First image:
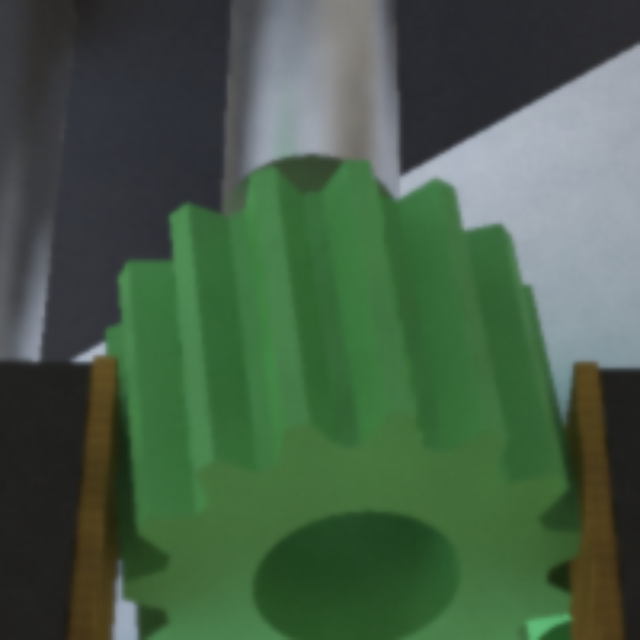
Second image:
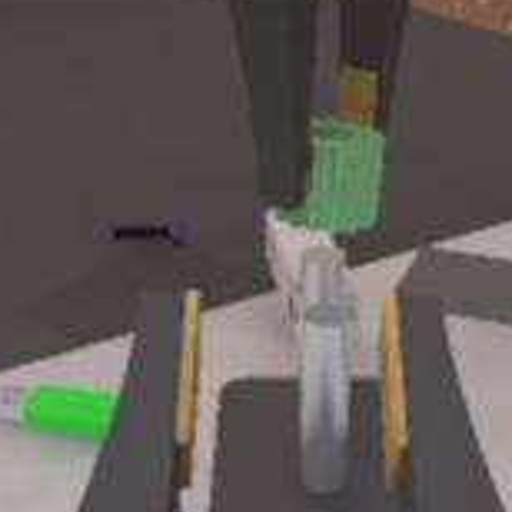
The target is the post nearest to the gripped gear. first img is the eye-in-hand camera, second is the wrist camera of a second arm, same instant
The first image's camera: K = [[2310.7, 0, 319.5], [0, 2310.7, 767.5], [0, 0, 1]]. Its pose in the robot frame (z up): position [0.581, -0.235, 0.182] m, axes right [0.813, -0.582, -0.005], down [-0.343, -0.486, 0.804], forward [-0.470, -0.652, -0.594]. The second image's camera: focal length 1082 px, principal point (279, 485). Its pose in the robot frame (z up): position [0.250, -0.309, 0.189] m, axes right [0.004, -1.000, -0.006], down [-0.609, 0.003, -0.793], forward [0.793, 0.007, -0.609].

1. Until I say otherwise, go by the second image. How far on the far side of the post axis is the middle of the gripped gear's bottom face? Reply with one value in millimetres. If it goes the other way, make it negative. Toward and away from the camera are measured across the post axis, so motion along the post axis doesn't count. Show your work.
The second image: leading end at (323, 215), post at (322, 254)
The first image: leading end at (320, 332), post at (311, 226)
Let g be the gap along the axis, d the offset away from the second image's camera, and s the offset to the right in the second image
s ≈ 0.0 mm
In the second image it looks 10.1 mm out along the axis: 0.9 g + 0.43 d = 10.1
In the first image it looks 0.7 mm across the axis (right is positive): 0.83 d + 0.56 s = 0.7
Solving: g = 10.8 mm, d = 0.8 mm
So: 0.8
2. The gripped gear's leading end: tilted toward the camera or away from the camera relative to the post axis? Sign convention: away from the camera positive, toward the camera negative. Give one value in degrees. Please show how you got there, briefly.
If it were straight, the gripped gear would be seen about 66° from end-on
It's seen about 71° from end-on
Its rear end leans 71 - 66 = 5° away from the camera, so its leading end points toward the camera
So: -5
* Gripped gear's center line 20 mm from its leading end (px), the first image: (354, 563)
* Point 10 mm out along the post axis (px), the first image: (309, 328)
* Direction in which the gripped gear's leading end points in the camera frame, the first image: [-0.10, -0.80, 0.59]
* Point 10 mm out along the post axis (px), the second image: (323, 219)
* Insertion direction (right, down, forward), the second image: [0.01, 0.79, 0.61]
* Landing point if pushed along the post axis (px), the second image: (322, 253)
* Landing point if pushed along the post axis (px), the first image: (321, 221)
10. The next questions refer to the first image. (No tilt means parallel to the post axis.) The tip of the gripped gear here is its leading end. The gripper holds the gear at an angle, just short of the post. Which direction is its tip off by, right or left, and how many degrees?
Left, 6 degrees
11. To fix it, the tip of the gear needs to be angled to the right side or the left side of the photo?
It needs to be angled to the right side.
